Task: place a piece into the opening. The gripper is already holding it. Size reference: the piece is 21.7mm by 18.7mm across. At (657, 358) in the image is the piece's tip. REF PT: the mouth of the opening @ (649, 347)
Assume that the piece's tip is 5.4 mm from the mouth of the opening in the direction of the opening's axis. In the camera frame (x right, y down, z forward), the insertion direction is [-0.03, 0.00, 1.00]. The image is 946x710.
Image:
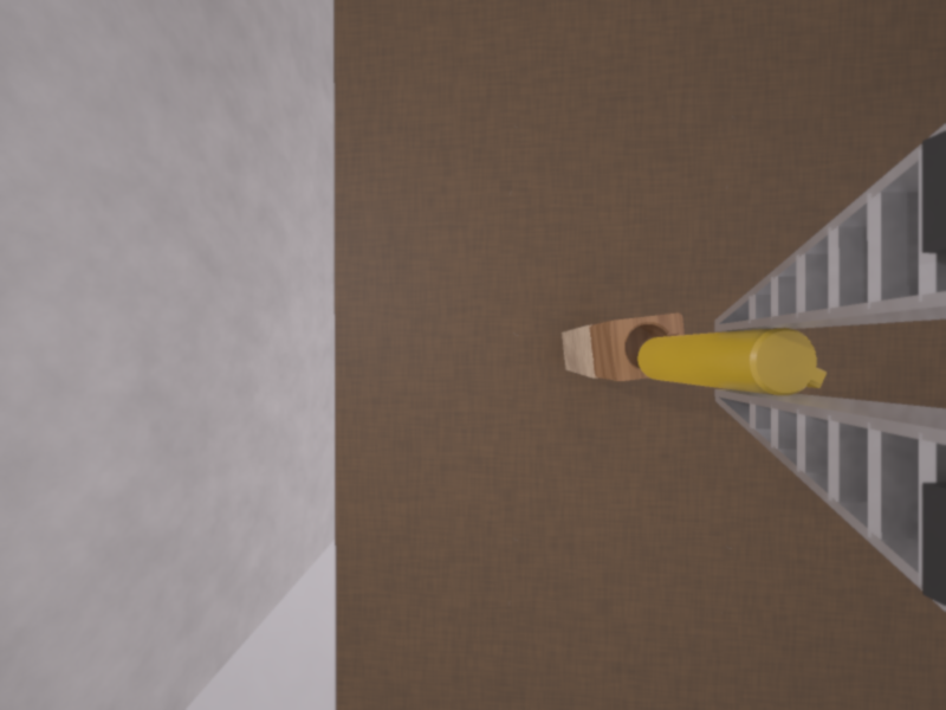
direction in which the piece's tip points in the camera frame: [-0.03, 0.00, 1.00]
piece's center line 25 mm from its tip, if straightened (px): (691, 359)
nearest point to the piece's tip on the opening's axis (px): (655, 346)
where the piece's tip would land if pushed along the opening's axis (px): (651, 358)
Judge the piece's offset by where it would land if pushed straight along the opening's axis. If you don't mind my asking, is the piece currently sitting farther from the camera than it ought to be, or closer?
farther
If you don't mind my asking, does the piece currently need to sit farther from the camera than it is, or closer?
closer
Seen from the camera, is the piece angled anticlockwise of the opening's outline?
No
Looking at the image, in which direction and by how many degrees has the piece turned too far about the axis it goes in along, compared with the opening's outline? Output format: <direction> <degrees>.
clockwise 31
